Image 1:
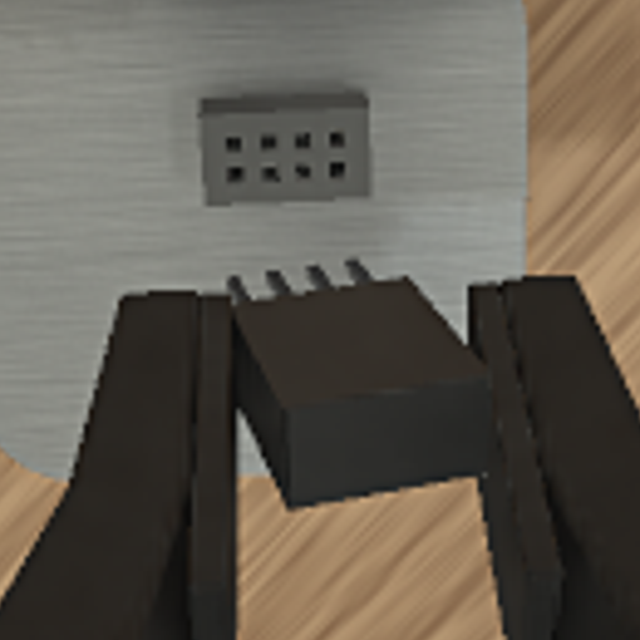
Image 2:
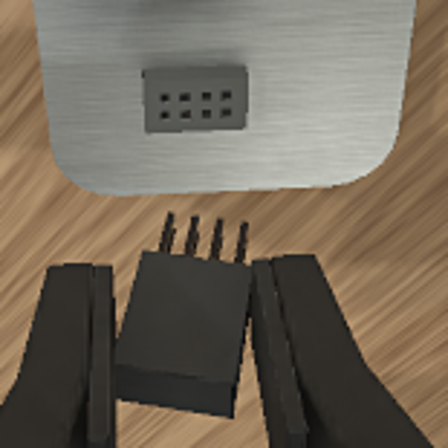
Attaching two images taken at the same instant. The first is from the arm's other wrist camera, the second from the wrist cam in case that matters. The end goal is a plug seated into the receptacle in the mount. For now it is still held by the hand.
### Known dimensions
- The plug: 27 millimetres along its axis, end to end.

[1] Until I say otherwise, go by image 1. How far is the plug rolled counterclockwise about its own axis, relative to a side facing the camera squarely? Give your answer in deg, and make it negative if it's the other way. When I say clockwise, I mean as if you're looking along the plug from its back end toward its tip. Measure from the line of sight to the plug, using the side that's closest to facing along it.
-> -27
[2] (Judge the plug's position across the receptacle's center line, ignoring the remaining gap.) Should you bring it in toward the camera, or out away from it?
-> Out away from it
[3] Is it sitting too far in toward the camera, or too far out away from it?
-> Too far in toward the camera
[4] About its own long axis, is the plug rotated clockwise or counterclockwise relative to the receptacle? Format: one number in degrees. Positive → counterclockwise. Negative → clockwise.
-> -1
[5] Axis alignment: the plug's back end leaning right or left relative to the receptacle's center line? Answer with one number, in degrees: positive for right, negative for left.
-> 14
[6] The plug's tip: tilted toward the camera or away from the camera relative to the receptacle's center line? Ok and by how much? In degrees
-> away, 7°
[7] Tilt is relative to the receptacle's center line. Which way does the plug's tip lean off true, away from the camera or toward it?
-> Away
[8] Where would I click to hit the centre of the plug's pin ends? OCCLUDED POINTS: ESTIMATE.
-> (293, 292)
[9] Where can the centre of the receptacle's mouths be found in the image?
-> (286, 157)
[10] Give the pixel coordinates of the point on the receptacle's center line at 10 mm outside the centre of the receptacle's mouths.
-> (287, 203)
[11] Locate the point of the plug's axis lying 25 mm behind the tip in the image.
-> (381, 429)
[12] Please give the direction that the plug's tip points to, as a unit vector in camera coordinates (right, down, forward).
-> [-0.25, -0.24, 0.94]
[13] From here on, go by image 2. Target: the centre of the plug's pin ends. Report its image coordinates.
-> (207, 227)
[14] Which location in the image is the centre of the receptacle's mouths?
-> (196, 106)
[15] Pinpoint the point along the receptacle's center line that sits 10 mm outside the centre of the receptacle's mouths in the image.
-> (200, 141)
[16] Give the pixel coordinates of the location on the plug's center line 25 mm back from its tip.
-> (175, 378)
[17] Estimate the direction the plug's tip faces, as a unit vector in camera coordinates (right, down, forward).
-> [0.20, -0.66, 0.72]
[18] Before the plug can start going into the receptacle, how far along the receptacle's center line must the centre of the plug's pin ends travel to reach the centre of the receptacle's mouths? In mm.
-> 29.0 mm
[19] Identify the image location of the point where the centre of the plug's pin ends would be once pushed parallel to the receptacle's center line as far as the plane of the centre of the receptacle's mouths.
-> (194, 113)
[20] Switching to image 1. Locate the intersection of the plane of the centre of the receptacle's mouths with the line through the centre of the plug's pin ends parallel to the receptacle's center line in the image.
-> (288, 144)
